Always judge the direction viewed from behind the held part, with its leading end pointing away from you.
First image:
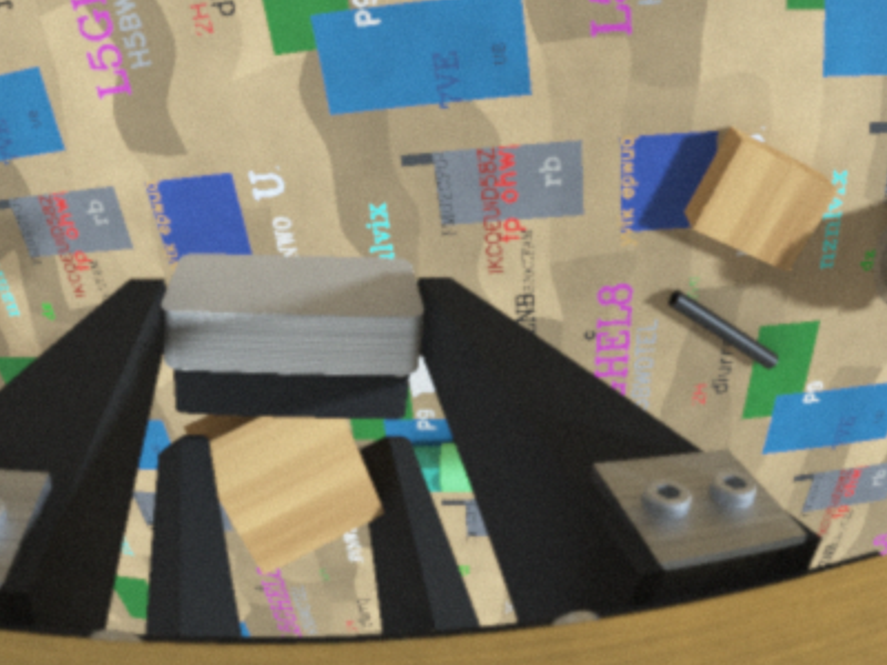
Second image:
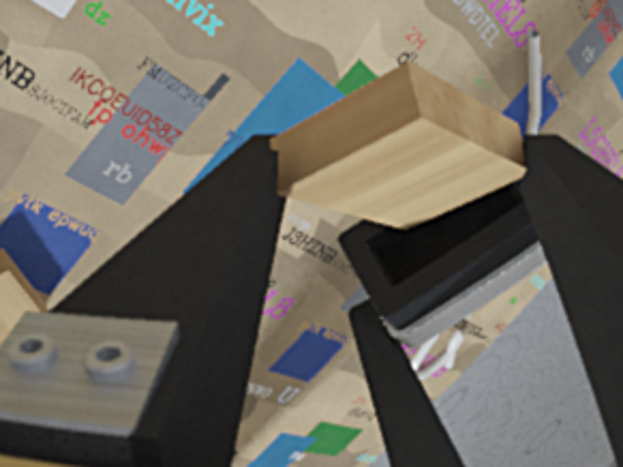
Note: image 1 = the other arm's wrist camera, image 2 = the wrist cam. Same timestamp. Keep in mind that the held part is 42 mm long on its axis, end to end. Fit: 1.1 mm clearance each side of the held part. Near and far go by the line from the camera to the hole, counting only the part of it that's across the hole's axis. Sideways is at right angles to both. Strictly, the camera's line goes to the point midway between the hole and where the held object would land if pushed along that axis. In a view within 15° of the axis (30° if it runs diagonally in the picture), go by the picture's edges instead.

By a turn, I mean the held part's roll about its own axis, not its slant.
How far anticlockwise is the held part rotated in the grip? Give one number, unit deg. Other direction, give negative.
14
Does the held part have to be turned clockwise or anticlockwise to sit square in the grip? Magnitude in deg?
Clockwise, 14°
